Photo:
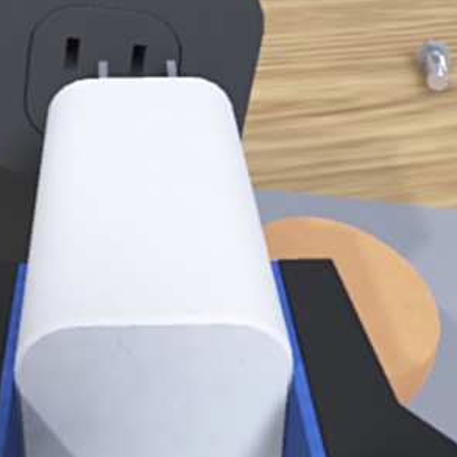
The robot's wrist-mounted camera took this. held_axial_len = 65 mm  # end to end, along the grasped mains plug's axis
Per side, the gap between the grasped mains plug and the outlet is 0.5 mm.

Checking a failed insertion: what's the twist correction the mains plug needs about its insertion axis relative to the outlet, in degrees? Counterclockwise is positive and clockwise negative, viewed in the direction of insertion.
-7.7°
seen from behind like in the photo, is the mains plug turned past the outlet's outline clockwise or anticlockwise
anticlockwise
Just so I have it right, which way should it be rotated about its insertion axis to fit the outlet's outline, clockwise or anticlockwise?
Clockwise
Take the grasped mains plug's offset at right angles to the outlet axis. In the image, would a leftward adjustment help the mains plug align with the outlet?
Yes
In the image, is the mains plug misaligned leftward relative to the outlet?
No
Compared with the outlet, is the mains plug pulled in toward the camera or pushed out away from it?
Pushed out
